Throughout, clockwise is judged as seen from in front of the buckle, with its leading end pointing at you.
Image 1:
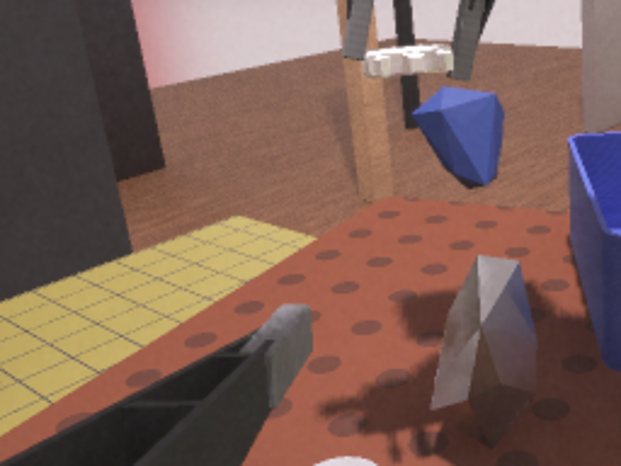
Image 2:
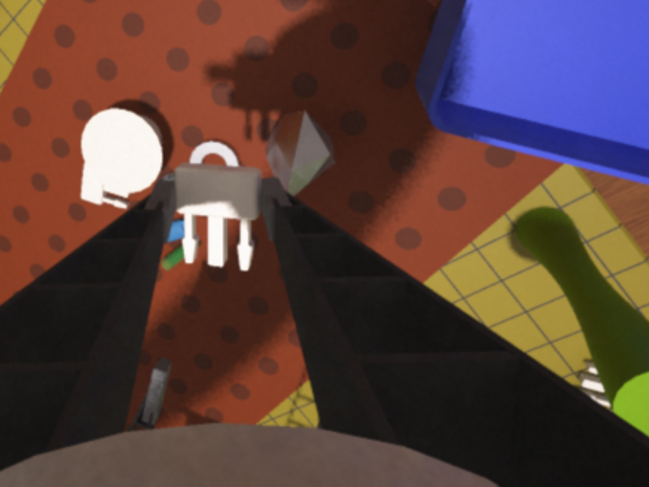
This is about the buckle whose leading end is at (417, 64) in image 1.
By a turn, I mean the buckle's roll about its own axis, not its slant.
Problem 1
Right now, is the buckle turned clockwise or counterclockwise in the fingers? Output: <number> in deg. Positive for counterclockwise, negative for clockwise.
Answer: 16.4
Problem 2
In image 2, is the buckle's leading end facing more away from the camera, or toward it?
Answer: Away
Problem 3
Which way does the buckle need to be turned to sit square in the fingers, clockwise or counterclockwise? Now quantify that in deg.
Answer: Clockwise, 16.4 degrees
